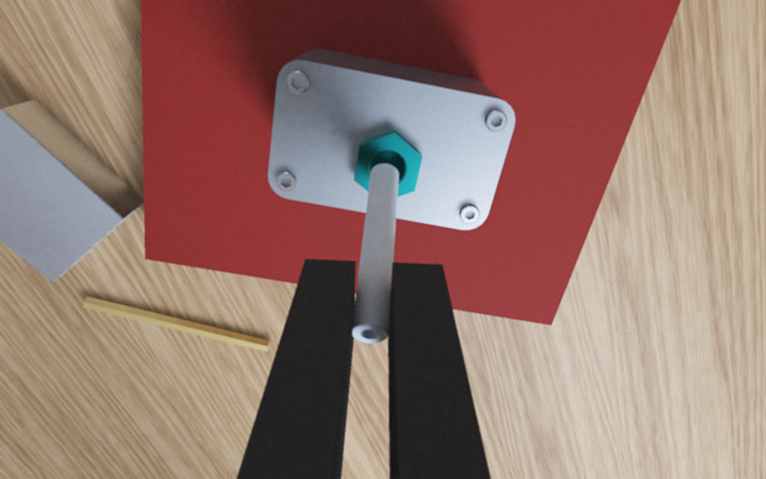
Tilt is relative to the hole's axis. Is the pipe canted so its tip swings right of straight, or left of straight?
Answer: Right
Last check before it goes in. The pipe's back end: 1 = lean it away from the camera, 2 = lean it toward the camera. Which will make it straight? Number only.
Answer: 2
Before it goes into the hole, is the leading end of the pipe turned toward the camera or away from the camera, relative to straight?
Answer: toward
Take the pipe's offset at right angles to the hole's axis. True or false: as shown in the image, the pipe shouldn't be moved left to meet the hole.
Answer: True
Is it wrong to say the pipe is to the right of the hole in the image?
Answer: Yes
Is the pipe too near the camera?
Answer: No
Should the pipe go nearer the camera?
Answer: Yes
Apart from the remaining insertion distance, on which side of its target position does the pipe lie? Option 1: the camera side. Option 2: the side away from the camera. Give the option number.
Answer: 2
